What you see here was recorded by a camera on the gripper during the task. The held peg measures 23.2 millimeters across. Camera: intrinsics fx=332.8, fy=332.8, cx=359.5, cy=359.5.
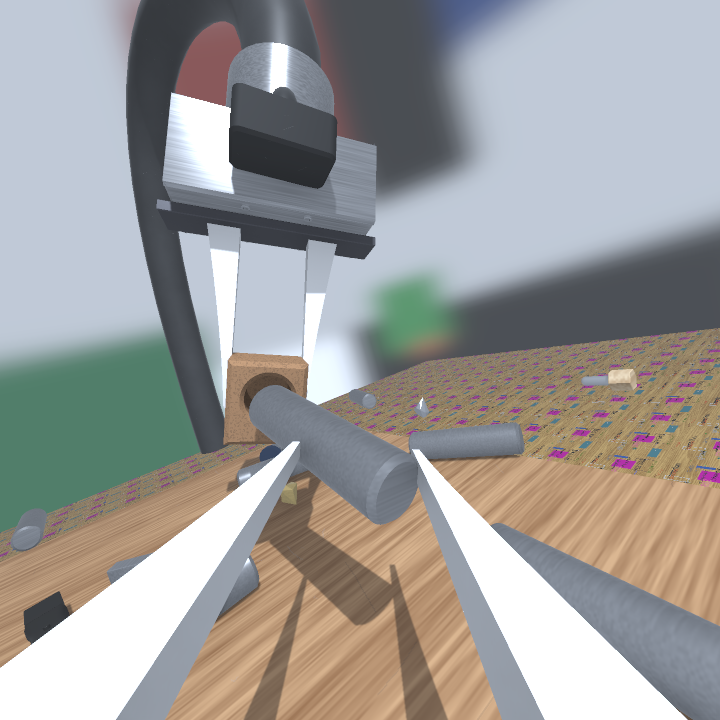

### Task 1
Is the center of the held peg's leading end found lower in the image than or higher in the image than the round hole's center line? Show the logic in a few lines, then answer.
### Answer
Tip at (270, 406), round hole at (268, 399)
Gap along the axis ≈ 4.2 mm
Pushed straight in, it lands at (269, 404)
Its miss has a component of 4.7 px down in the image
Scale that way ≈ 1.93 px/mm
Offset = 4.7 / 1.93 = 2.4 mm
Answer: lower

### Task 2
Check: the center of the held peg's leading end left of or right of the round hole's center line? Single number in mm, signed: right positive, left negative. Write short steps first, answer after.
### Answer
Tip at (270, 406), round hole at (268, 399)
Gap along the axis ≈ 4.2 mm
Pushed straight in, it lands at (269, 404)
Its miss has a component of 0.7 px right
Scale that way ≈ 2.05 px/mm
Offset = 0.7 / 2.05 = 0.3 mm
Answer: 0.3

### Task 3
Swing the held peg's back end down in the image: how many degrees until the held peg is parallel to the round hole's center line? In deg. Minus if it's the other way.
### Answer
-6

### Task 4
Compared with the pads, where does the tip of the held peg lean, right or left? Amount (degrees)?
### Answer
left, 42°

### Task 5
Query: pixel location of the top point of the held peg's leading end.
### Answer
(270, 388)

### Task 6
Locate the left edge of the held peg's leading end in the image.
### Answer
(251, 411)

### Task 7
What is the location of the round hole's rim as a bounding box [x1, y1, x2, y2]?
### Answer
[243, 376, 293, 422]

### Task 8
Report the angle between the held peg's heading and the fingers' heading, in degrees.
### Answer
43°

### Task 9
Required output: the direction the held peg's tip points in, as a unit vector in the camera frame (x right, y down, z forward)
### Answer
[-0.65, -0.20, 0.73]

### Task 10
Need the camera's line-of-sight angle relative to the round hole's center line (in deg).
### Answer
14°

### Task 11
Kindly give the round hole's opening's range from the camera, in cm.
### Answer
17.5 cm

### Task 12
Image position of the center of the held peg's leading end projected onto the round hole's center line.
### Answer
(269, 402)

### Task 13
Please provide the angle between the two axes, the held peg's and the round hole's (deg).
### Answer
25°
